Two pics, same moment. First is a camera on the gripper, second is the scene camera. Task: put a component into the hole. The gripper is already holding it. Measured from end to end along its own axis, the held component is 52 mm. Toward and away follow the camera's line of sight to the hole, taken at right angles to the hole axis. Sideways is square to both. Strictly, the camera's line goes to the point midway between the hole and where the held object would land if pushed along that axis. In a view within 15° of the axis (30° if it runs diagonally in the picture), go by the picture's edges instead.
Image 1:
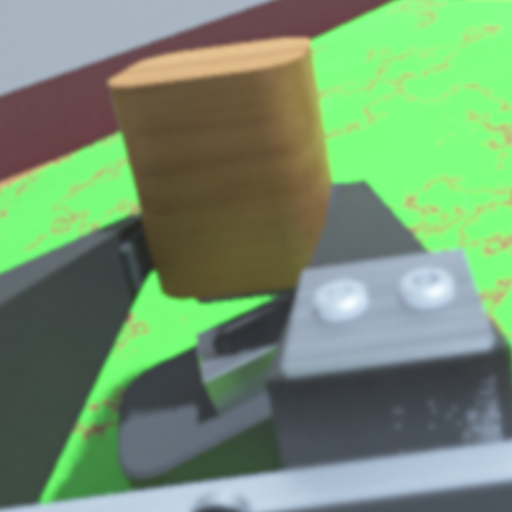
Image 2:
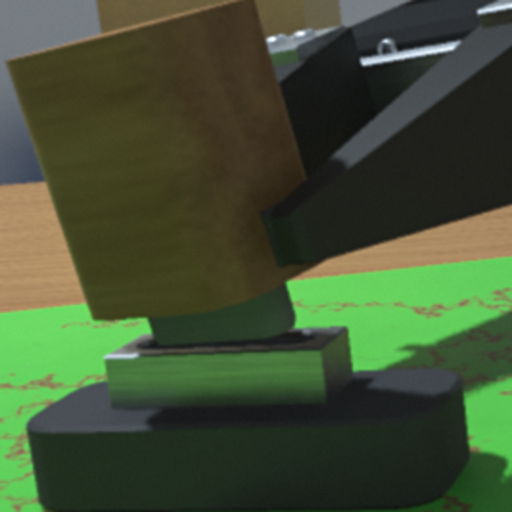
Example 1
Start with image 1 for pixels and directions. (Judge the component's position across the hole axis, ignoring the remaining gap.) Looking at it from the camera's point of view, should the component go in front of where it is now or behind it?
front
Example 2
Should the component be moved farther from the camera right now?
No
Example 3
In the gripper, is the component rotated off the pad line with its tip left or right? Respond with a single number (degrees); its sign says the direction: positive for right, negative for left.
-1
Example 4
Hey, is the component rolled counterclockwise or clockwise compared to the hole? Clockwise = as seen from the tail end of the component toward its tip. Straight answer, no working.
Clockwise
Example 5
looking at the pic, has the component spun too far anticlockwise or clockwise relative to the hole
clockwise
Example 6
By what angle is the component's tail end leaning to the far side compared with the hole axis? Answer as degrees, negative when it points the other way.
+4
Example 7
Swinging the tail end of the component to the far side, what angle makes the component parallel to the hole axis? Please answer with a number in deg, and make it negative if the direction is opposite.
-4
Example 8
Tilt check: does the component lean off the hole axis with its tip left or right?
Left
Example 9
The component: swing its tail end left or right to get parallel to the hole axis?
Left
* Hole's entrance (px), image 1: [287, 312]
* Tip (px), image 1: [261, 289]
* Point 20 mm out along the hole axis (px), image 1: [258, 235]
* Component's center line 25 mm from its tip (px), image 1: [240, 184]
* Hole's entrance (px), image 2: [227, 340]
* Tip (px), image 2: [225, 334]
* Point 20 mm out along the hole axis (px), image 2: [211, 226]
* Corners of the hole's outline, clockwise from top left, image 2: [133, 349], [153, 337], [320, 331], [305, 343]
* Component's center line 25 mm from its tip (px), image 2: [180, 191]
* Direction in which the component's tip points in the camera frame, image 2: [0.25, 0.94, 0.25]
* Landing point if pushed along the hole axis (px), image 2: [227, 351]
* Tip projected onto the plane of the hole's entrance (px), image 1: [265, 299]
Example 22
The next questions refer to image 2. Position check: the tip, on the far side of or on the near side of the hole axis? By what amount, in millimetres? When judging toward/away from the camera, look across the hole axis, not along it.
8.3 mm to the near side
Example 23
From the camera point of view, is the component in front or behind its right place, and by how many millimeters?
In front, 8.3 mm
